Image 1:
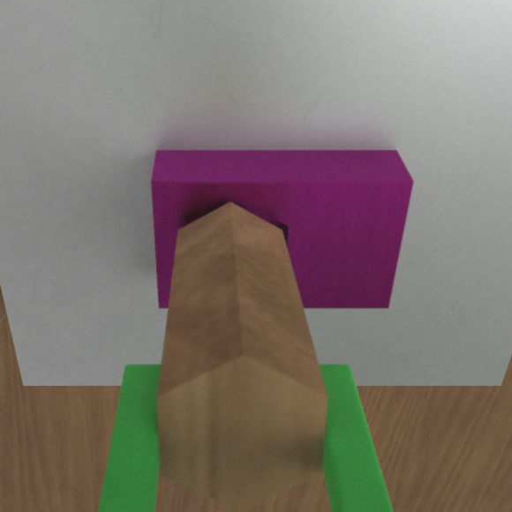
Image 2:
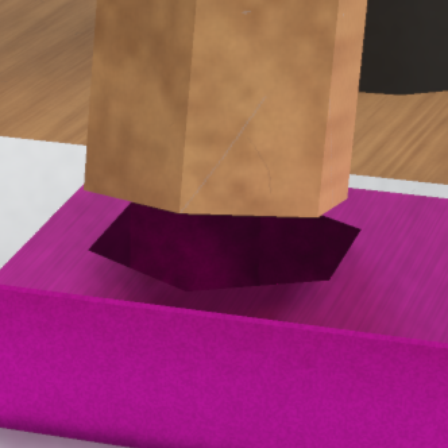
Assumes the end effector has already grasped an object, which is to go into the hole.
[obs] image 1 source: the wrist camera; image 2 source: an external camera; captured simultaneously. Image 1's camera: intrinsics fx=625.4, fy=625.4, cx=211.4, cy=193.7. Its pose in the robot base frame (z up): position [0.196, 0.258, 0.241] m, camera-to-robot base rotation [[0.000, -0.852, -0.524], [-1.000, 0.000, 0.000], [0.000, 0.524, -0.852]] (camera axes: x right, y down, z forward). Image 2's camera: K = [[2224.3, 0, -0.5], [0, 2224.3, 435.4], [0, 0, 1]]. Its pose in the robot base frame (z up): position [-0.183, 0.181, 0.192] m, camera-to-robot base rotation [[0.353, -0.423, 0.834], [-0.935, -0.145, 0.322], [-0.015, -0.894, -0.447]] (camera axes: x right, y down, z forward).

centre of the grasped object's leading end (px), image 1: (229, 257)
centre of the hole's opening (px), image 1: (235, 251)
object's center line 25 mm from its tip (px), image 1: (232, 298)
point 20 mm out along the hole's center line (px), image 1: (237, 293)
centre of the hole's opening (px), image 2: (225, 239)
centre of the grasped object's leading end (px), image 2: (216, 194)
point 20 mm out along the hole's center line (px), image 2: (230, 91)
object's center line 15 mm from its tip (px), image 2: (226, 78)
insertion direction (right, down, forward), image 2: [0.02, 0.89, 0.45]
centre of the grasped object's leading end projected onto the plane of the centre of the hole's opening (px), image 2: (215, 233)
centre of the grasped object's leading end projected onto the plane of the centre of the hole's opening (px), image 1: (229, 246)

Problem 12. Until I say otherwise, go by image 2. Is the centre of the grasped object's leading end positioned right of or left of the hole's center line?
left

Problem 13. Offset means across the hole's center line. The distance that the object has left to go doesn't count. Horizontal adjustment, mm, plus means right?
1 mm

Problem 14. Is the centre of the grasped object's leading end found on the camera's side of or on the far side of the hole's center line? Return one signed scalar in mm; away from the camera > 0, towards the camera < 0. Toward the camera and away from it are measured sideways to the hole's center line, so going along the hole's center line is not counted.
2

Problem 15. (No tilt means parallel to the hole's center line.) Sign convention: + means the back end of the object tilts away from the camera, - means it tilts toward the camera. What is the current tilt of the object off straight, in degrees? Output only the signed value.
+11
